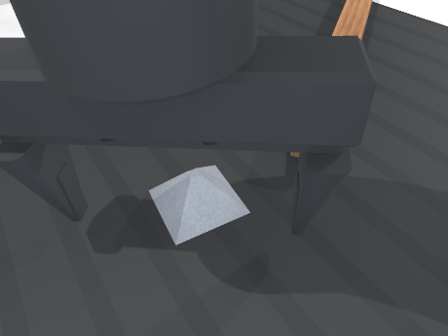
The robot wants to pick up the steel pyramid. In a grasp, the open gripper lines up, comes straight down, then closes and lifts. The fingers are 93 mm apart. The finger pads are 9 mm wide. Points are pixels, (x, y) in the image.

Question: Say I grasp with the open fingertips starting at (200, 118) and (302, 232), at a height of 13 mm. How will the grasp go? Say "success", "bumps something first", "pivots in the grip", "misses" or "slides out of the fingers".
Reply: misses
